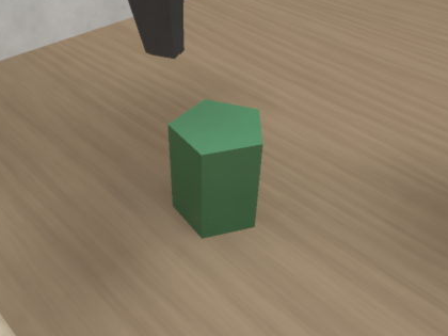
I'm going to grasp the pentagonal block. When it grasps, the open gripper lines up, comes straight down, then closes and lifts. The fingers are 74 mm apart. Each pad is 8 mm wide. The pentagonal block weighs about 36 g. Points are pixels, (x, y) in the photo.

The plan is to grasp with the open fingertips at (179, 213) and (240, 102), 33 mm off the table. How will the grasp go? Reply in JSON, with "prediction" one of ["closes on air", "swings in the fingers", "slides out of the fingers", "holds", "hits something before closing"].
{"prediction": "holds"}
